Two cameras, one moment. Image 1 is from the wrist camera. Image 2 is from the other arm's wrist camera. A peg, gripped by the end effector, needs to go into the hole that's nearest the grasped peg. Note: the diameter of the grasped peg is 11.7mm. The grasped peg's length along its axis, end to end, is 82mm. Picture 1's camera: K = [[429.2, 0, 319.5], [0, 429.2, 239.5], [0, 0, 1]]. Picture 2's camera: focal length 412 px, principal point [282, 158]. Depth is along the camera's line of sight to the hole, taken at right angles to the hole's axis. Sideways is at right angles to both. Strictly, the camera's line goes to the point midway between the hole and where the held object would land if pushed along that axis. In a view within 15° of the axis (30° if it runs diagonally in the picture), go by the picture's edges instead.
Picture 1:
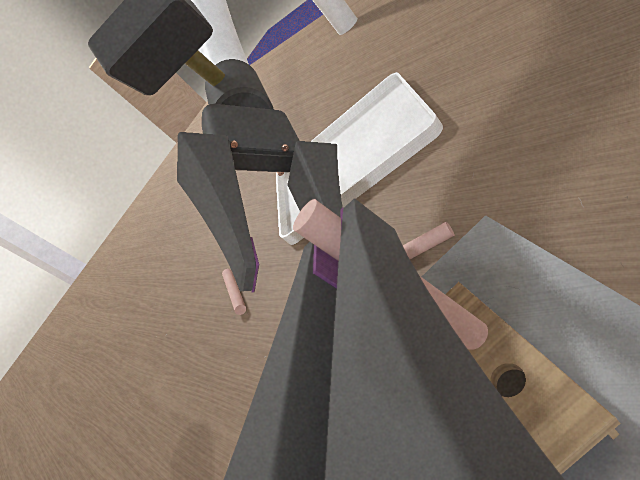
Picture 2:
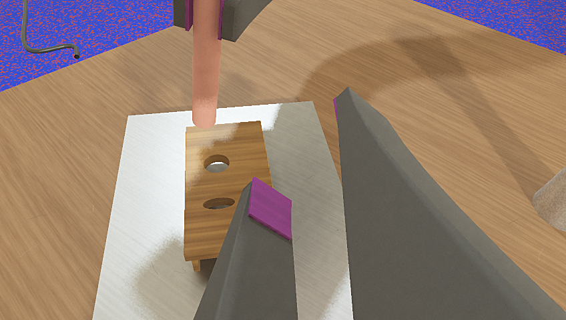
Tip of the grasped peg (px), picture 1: [474, 335]
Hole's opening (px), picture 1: [507, 379]
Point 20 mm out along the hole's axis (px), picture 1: [486, 359]
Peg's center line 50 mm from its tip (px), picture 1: [379, 267]
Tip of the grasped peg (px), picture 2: [204, 119]
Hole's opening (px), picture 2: [216, 163]
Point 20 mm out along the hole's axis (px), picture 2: [212, 136]
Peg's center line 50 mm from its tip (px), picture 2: [207, 37]
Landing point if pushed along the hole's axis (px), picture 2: [211, 166]
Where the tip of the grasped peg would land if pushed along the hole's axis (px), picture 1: [510, 371]
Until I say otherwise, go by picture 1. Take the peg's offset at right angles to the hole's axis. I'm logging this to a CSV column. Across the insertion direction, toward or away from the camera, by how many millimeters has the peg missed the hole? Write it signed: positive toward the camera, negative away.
-1.8
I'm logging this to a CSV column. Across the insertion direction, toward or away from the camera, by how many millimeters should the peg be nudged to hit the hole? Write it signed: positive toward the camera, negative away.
1.8
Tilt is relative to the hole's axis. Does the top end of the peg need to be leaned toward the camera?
Yes
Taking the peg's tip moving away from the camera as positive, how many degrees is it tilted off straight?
-9°
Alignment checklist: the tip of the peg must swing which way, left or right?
left
